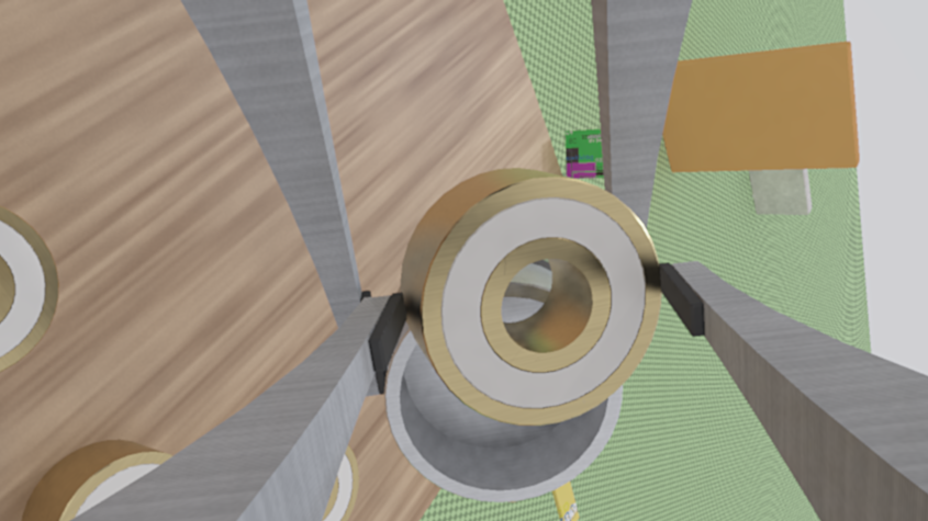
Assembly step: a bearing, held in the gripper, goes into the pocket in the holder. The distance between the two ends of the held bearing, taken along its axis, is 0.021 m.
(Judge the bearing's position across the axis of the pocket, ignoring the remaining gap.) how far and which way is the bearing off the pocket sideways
7.7 mm right
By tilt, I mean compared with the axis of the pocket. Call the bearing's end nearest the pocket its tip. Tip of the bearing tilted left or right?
Left
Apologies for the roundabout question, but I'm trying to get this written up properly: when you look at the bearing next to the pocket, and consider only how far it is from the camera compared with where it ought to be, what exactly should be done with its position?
Move it farther from the camera
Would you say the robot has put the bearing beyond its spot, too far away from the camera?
No
